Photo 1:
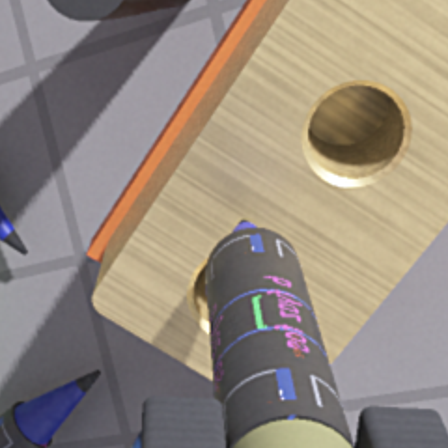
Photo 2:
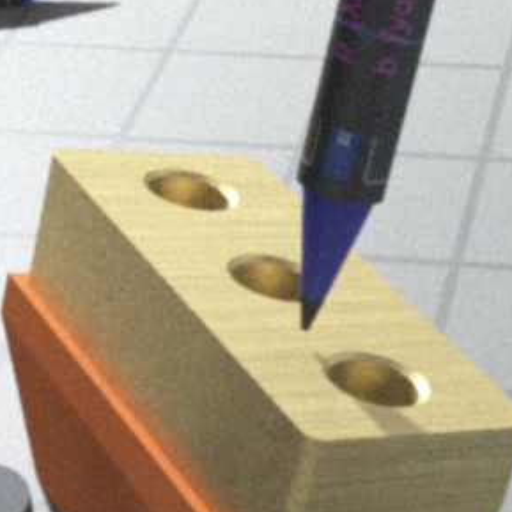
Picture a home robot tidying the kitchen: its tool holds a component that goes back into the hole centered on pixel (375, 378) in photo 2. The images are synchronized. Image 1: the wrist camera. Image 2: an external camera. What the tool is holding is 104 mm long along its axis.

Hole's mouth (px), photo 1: [236, 295]
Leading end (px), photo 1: [243, 223]
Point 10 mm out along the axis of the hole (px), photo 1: [236, 316]
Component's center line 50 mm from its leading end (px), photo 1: [262, 327]
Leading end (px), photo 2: [304, 329]
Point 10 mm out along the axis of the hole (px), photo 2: [390, 328]
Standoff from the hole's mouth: 2.5 mm
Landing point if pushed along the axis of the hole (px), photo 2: [301, 341]
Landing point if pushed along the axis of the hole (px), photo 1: [243, 218]
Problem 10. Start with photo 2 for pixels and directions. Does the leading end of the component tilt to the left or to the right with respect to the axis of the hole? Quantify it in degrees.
Right, 1°
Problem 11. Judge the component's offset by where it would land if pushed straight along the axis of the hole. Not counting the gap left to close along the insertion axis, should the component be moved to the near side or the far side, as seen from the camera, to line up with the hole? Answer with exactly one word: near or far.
near
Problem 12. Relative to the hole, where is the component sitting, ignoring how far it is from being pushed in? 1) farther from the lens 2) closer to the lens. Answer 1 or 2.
1
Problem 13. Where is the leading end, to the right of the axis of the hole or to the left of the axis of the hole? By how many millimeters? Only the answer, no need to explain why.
Left, 14.2 mm
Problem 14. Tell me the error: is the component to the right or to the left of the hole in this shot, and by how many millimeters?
To the left, 14.2 millimeters
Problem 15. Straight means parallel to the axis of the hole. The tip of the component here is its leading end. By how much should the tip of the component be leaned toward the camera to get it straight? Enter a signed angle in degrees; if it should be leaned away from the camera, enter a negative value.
-3°
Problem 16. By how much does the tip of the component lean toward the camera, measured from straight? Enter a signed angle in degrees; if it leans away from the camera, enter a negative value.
3°
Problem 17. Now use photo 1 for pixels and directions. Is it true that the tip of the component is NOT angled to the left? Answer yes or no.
no
